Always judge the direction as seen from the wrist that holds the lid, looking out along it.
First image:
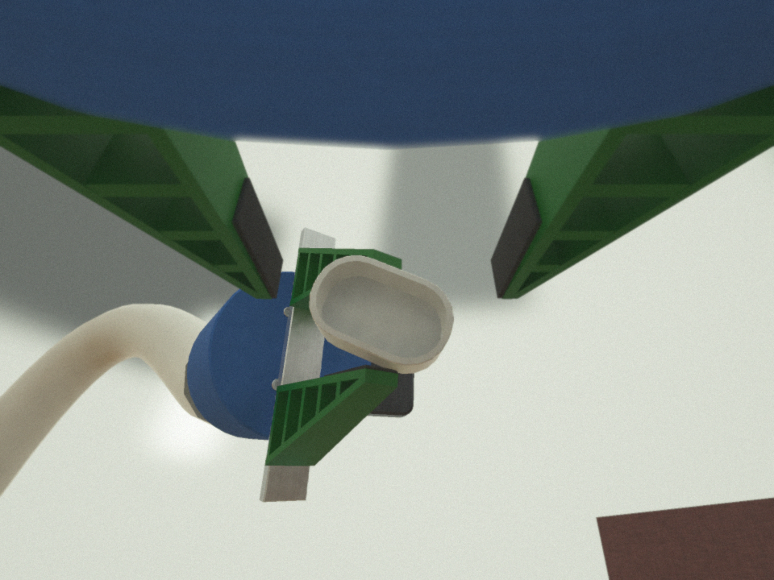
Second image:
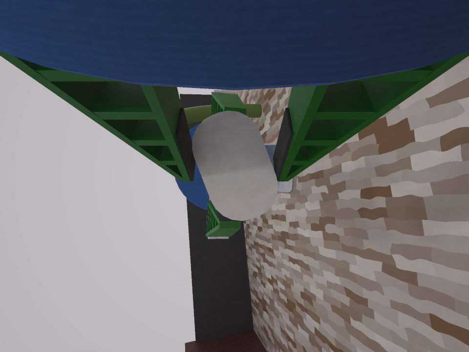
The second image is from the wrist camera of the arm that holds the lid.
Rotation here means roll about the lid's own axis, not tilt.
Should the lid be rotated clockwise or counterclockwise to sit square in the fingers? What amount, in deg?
21° clockwise
